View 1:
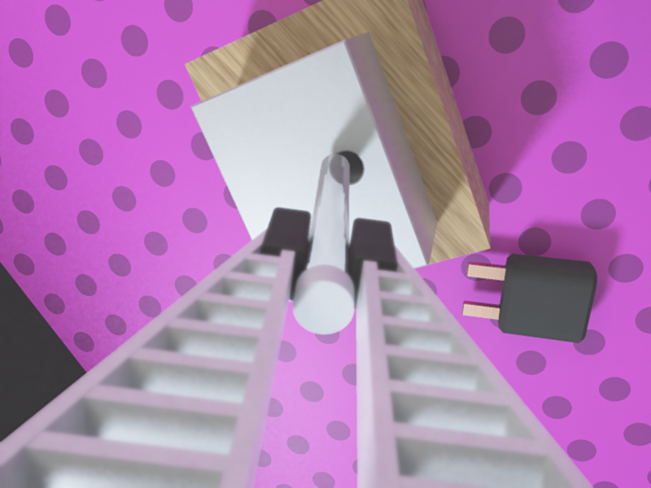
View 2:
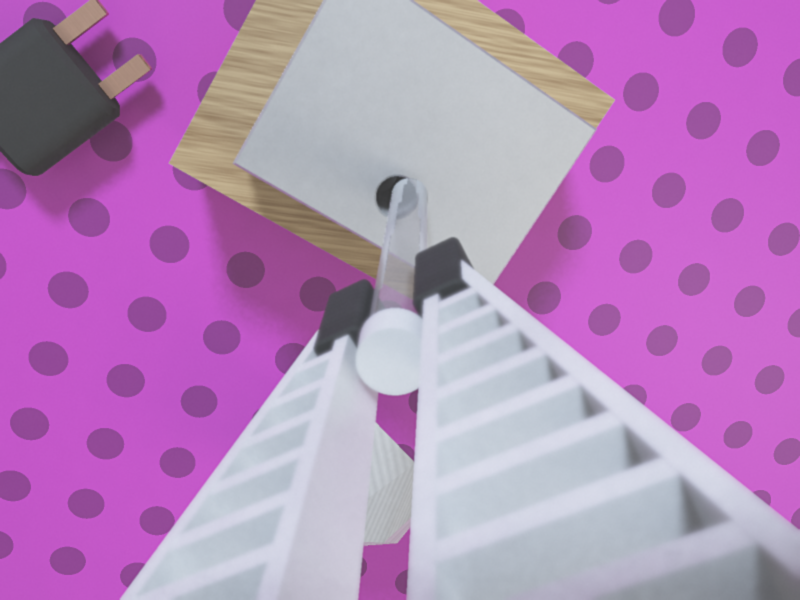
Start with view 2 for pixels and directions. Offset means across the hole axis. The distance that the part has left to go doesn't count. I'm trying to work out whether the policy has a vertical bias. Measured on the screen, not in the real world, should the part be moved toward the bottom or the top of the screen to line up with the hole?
Bottom

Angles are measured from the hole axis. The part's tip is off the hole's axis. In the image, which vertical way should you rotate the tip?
Down

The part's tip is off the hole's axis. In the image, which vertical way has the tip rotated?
Up

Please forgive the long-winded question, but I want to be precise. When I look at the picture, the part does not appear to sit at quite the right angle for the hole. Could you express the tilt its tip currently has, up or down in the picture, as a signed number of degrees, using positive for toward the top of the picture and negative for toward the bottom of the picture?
+6°

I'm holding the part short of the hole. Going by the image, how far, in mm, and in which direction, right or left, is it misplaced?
3.1 mm, right

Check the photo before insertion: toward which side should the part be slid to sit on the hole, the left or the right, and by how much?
The left, 3.1 mm

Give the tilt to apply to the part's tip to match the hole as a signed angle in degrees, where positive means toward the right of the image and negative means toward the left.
-10°

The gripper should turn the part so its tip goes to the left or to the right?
So the tip goes to the left.
